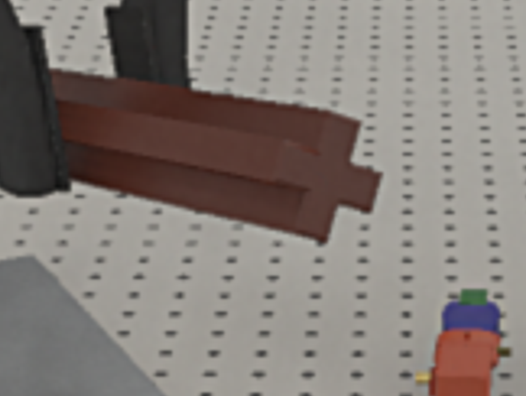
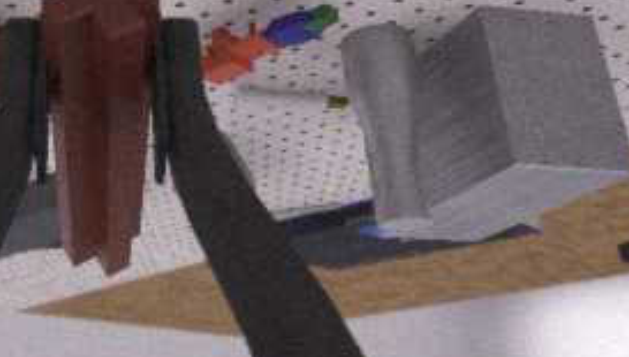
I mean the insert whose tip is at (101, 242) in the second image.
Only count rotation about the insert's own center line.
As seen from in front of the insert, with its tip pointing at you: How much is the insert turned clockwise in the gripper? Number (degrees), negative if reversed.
27.2
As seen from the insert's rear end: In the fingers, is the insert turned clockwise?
No
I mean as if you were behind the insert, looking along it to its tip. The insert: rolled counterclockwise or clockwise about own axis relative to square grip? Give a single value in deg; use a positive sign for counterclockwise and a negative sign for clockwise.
27.2
